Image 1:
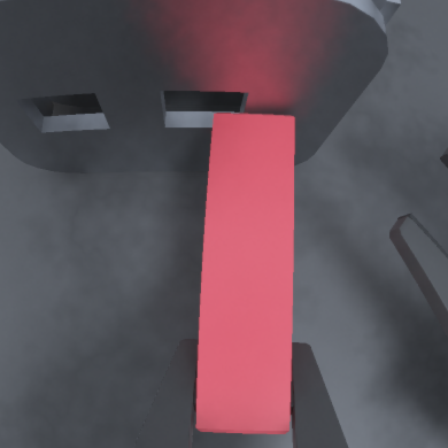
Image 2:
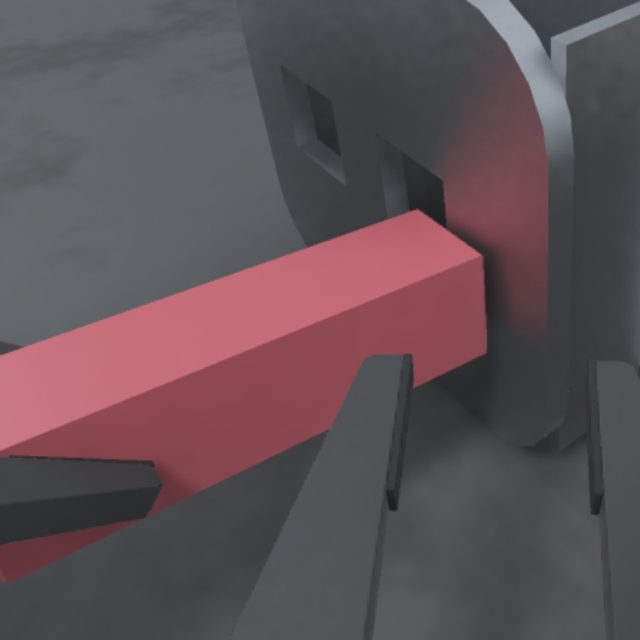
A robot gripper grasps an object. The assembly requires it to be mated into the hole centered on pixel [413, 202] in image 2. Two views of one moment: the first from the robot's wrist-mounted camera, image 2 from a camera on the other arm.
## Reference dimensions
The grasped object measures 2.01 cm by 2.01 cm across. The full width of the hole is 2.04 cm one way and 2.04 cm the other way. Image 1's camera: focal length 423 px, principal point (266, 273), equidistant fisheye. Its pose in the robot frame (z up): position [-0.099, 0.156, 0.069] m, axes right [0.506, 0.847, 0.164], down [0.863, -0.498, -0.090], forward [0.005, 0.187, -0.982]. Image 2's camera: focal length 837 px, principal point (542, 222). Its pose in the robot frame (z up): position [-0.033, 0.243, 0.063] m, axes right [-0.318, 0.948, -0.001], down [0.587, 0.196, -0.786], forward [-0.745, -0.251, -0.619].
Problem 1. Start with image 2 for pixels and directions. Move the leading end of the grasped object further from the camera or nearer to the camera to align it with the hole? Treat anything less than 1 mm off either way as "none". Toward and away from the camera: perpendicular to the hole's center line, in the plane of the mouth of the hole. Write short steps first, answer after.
Image 2: tip at (455, 278), hole at (413, 202)
Image 1: tip at (253, 131), hole at (203, 110)
Let g be the gap along the axis, d the offset away from image 2's camera, and s the offset downward in image 2
s ≈ 15.6 mm
In image 2 it looks -0.6 mm out along the axis: 0.91 g + 0.42 d - 0.02 s = -0.6
In image 1 it looks 13.6 mm across the axis (right is positive): -0.73 d + 0.68 s = 13.6
Solving: g = 1.6 mm, d = -4.1 mm
Answer: further
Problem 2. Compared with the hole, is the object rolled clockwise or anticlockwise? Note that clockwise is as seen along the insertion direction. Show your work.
Across its tip, its midline runs from (452, 234) to (458, 320)
Matched to the hole, that would run from (456, 236) to (455, 317)
So it's rolled about 7° anticlockwise
Answer: anticlockwise
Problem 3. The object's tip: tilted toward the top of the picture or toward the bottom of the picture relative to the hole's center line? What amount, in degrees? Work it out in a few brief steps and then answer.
Tip at (455, 278)
50 mm back along its center line: (167, 397)
If it were straight, that would be at (183, 432)
The difference has a component of 38.0 px toward the top of the picture
At about 6.85 px/mm, that's 38.0 / 6.85 = 5.5 mm
Its back end leans asin(5.5 / 50) = 6° that way, so its tip points toward the bottom of the picture
Answer: down, 6°
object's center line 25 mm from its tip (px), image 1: (249, 218)
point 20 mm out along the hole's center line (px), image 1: (201, 186)
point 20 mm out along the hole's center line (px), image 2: (316, 249)
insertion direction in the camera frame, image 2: [0.74, -0.42, 0.53]
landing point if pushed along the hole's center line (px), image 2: (462, 274)
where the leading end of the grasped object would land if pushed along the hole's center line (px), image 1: (253, 126)
